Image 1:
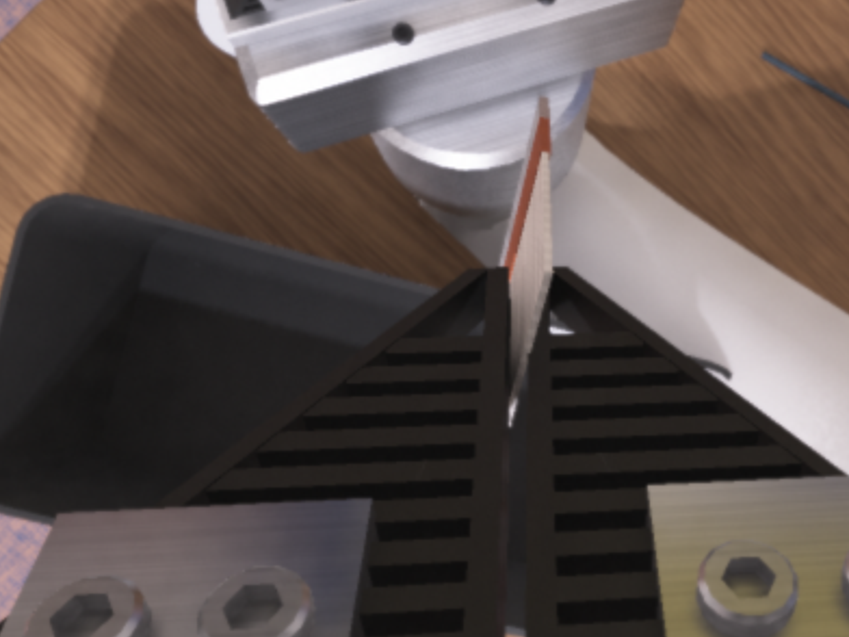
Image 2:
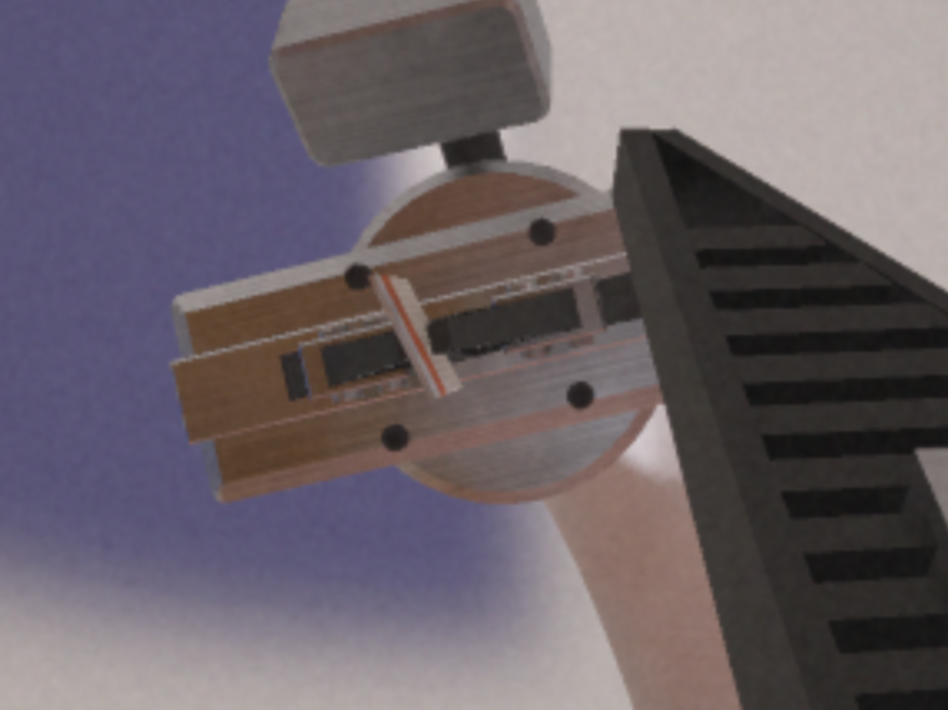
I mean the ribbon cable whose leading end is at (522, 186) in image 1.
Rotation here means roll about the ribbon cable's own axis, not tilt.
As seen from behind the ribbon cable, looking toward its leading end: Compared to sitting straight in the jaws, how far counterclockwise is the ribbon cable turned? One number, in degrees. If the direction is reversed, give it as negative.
-14
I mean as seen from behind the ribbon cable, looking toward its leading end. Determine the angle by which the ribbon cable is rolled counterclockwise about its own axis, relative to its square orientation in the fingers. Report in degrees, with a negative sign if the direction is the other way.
-14
